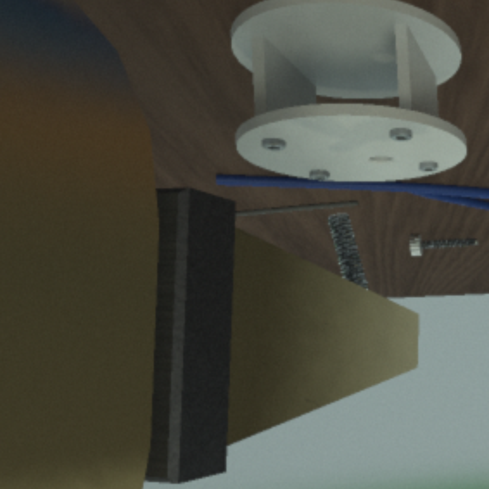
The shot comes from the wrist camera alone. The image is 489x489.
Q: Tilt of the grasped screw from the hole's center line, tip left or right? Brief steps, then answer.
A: Tip at (338, 216)
10 mm back along its center line: (347, 251)
If it were straight, that would be at (340, 253)
The difference has a component of 7.6 px right
At about 3.88 px/mm, that's 7.6 / 3.88 = 2.0 mm
Its back end leans asin(2.0 / 10) = 12° that way, so its tip points left
Final answer: Left
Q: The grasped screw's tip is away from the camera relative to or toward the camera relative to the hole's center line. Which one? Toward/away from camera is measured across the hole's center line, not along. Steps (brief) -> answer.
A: Tip at (338, 216), hole at (381, 160)
Gap along the axis ≈ 17.1 mm
Pushed straight in, it lands at (334, 154)
Its miss has a component of 5.0 px toward the camera
Scale that way ≈ 1.05 px/mm
Offset = 5.0 / 1.05 = 4.8 mm
Final answer: Toward
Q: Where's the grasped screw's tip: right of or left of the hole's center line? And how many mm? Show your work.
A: Tip at (338, 216), hole at (381, 160)
Gap along the axis ≈ 17.1 mm
Pushed straight in, it lands at (334, 154)
Its miss has a component of 46.6 px left
Scale that way ≈ 3.75 px/mm
Offset = 46.6 / 3.75 = 12.4 mm
Final answer: Left, 12.4 mm
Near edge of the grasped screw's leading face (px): (337, 213)
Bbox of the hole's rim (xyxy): [370, 156, 392, 163]
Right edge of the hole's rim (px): (392, 160)
